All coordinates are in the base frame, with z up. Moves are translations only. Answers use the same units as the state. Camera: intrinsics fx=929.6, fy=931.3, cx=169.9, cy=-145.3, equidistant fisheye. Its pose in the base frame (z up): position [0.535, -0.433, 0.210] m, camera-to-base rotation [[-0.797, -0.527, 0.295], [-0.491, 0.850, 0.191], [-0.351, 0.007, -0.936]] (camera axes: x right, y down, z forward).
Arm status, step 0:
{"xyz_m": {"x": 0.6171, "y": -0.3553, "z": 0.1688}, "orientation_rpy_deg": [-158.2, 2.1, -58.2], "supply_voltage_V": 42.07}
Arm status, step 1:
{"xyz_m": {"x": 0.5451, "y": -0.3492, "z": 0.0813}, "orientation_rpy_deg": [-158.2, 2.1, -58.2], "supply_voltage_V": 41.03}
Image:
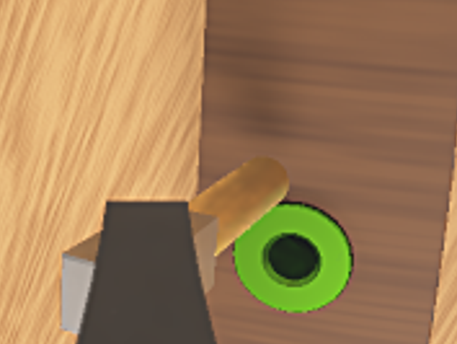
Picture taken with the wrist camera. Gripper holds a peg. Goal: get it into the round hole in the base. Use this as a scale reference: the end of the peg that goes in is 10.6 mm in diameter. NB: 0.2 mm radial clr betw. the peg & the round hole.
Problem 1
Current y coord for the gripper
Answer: -0.3492

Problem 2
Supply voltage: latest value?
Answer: 41.03 V

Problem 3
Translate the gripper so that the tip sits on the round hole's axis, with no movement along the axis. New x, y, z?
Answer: {"x": 0.5301, "y": -0.3328, "z": 0.0813}

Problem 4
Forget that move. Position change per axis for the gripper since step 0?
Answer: {"x": -0.0720, "y": 0.0061, "z": -0.0875}

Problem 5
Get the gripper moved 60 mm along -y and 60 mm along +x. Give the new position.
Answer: {"x": 0.6051, "y": -0.4092, "z": 0.0813}
